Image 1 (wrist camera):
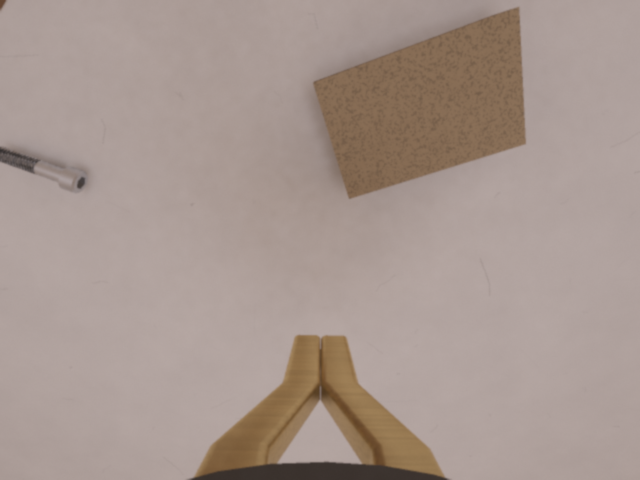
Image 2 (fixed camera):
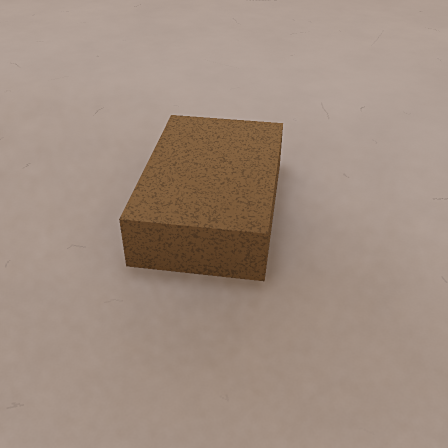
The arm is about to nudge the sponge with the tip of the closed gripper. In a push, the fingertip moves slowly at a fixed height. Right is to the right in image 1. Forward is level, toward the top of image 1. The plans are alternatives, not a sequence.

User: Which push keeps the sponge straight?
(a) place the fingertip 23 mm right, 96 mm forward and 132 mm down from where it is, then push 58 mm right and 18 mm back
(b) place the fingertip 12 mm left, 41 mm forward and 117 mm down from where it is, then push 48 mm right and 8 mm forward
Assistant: (b)

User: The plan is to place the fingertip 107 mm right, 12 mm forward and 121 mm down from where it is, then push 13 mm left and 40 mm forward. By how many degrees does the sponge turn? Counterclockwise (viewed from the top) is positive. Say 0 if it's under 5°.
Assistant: 16

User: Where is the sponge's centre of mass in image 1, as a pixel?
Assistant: (416, 111)
